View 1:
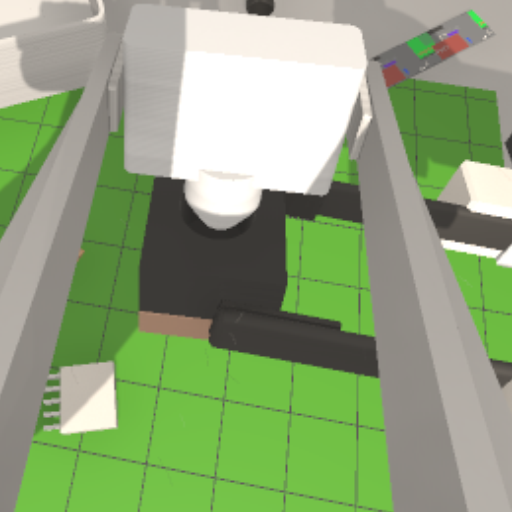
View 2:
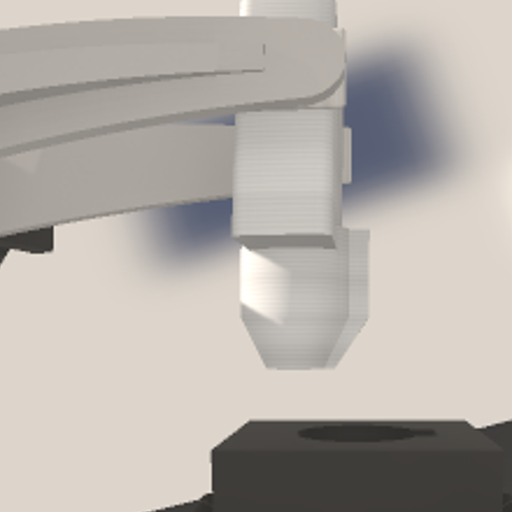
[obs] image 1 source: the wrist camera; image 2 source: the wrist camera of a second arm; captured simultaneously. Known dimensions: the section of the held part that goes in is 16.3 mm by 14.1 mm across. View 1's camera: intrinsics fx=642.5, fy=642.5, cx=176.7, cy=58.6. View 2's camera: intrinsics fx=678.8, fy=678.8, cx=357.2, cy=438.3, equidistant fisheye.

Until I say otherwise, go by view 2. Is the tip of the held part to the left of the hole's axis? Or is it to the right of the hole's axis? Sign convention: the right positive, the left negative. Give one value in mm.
-7.9

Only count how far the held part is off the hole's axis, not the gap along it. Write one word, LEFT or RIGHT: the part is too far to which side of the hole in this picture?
LEFT

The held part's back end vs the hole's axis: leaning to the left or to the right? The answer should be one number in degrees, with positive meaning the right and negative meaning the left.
0

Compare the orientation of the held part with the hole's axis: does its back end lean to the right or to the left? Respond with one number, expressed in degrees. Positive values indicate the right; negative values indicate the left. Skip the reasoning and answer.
0

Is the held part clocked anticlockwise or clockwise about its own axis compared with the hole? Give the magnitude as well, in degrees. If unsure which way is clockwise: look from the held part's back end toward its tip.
0°

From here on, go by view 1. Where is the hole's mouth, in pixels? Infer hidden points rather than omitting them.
(217, 206)

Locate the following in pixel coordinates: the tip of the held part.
(219, 212)

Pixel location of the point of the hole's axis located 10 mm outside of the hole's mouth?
(221, 175)

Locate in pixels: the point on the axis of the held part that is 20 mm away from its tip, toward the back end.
(229, 139)

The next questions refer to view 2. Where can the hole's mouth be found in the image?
(357, 432)

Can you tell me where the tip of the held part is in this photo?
(295, 368)

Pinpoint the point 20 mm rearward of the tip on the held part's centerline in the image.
(296, 213)

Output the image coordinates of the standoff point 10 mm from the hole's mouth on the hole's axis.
(357, 355)

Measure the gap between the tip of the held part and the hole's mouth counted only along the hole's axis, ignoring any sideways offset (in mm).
8.4 mm

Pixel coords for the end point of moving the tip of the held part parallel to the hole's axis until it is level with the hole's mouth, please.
(296, 432)

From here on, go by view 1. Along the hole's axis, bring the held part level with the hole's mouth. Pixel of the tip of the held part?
(215, 239)

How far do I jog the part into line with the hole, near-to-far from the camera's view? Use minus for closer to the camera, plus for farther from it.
+7.9 mm

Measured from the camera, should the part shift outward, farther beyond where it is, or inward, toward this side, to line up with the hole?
Outward
